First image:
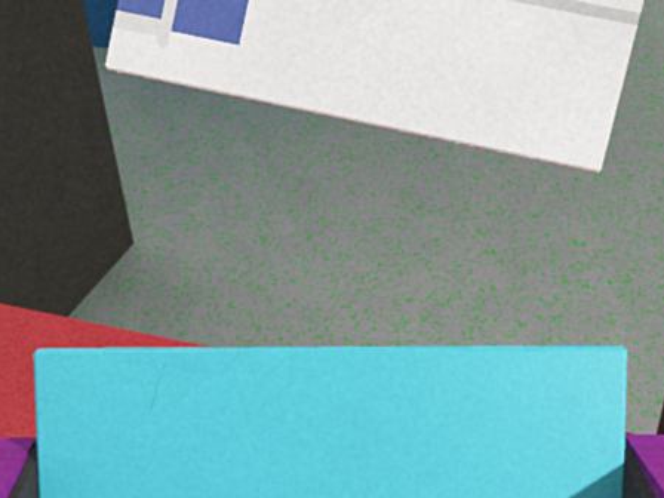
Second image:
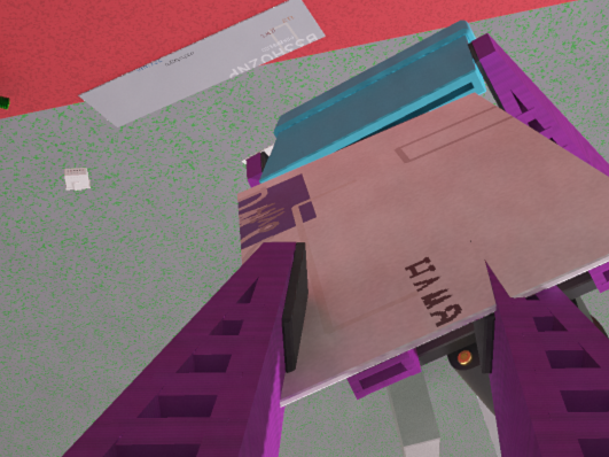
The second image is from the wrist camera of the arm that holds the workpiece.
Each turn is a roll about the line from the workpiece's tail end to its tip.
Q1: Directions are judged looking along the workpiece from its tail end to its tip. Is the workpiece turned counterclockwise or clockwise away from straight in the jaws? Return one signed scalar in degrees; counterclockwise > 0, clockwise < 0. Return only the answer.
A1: 21
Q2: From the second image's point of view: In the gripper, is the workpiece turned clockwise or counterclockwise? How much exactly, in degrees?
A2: Counterclockwise, 21°
